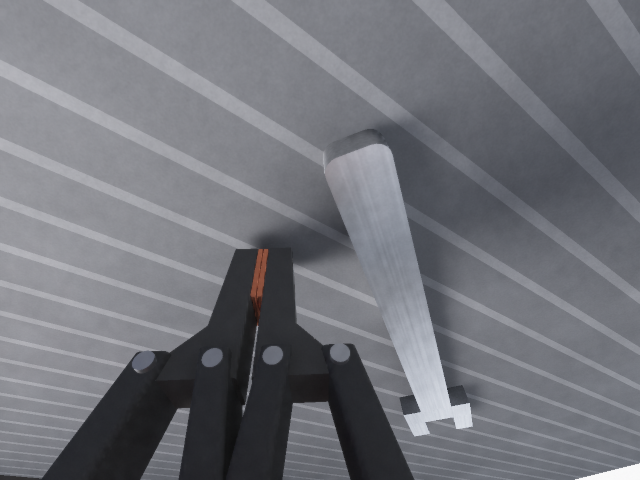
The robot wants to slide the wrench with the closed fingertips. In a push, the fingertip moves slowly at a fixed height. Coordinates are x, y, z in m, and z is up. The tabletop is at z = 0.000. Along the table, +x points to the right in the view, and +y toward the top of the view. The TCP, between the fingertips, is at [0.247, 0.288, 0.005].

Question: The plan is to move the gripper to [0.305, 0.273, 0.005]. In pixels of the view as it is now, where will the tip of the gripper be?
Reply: [420, 288]

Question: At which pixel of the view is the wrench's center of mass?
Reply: [419, 356]

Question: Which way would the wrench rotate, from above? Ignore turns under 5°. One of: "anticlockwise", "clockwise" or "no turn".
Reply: clockwise

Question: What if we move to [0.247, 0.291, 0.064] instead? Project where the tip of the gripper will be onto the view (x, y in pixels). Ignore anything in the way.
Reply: [234, 469]

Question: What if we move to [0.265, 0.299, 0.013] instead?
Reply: [318, 256]
